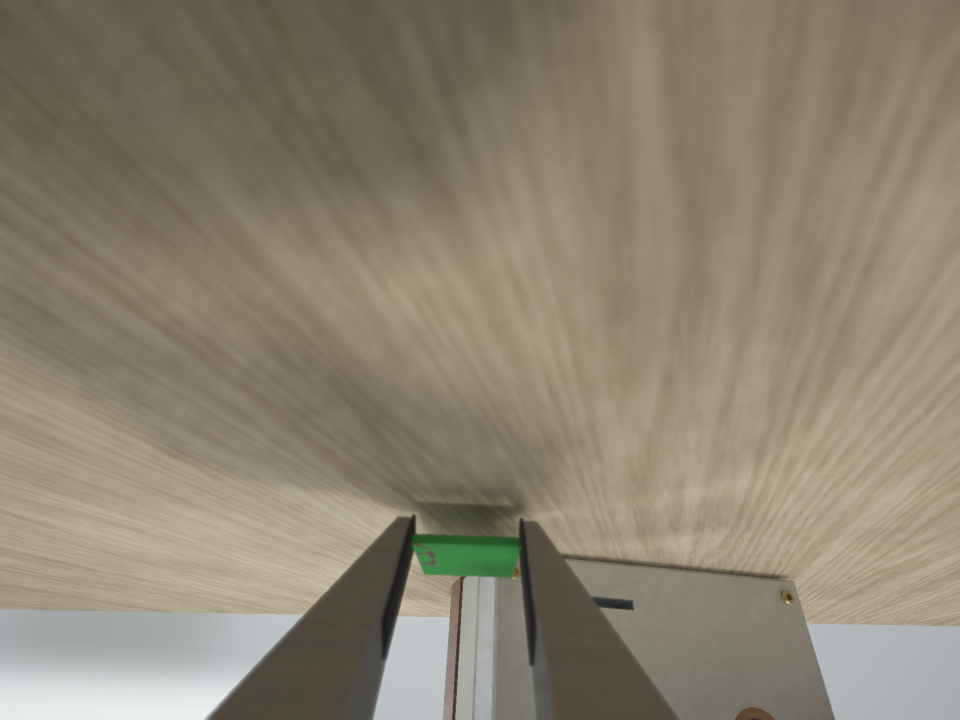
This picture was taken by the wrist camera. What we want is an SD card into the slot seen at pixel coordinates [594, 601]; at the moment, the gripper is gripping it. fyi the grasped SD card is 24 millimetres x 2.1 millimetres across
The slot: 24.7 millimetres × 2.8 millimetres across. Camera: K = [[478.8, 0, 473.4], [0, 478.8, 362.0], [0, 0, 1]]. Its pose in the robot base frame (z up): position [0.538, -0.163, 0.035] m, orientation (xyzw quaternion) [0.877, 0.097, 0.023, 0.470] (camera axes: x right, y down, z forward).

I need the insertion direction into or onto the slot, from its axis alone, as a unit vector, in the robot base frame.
[0.00, -1.00, 0.00]
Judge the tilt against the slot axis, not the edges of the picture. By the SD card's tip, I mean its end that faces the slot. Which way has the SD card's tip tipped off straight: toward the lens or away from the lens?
Away from the lens, by 10°.
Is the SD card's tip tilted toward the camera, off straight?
No.
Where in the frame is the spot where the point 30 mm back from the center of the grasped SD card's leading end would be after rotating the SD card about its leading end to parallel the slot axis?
(493, 547)
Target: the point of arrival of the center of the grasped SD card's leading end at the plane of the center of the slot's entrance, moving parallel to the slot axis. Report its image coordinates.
(462, 577)
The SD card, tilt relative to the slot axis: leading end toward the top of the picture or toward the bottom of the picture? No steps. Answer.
down
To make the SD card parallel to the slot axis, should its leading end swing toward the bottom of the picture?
no
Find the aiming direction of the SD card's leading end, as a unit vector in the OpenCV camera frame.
[0.01, 0.58, 0.82]
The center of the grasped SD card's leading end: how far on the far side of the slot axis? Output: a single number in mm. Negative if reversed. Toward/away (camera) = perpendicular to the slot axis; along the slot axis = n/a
-33
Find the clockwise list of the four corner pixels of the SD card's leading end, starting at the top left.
(425, 566), (512, 569), (512, 578), (424, 574)
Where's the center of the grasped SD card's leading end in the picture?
(468, 572)
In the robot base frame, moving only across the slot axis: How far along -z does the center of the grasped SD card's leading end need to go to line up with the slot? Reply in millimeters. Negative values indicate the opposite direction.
-3
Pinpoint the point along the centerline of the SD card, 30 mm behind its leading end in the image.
(466, 542)
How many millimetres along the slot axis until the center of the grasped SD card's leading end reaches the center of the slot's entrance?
9 mm
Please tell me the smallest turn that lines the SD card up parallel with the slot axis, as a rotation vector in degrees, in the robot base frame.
[1, 0, -12]
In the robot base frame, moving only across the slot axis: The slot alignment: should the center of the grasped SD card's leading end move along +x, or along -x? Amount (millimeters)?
+x, 40 mm
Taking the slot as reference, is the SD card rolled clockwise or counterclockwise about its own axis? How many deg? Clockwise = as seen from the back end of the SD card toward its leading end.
counterclockwise, 1 deg
